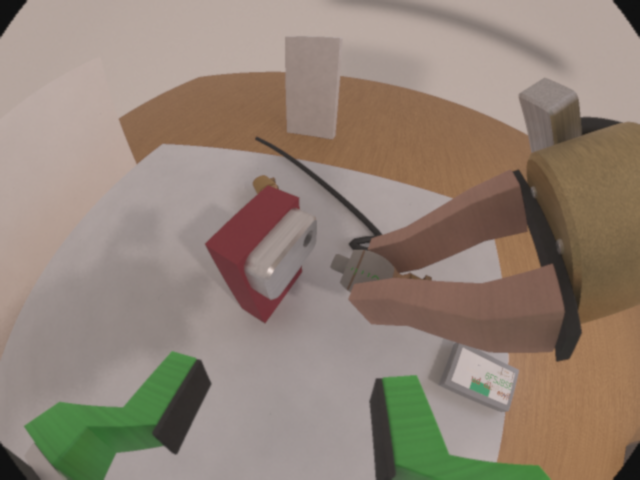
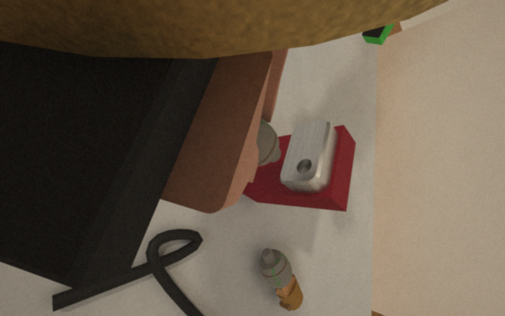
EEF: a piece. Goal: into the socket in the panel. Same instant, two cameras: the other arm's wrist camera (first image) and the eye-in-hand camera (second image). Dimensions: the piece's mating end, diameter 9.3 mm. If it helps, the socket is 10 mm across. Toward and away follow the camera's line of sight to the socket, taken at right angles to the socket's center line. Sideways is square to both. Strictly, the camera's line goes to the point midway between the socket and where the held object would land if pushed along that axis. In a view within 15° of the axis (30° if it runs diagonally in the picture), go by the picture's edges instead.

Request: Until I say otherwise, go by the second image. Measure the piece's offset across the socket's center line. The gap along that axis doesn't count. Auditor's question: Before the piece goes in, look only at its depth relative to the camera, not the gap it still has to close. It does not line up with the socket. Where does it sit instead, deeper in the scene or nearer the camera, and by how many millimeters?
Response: Deeper in the scene, 7.4 mm

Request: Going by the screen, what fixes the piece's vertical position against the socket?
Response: Bring it higher

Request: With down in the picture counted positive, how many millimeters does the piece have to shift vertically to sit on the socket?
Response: -6.5 mm

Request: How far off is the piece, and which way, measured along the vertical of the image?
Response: 6.5 mm toward the bottom

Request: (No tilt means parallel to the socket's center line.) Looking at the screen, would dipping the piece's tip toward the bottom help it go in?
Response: Yes

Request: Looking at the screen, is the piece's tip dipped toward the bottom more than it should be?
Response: No
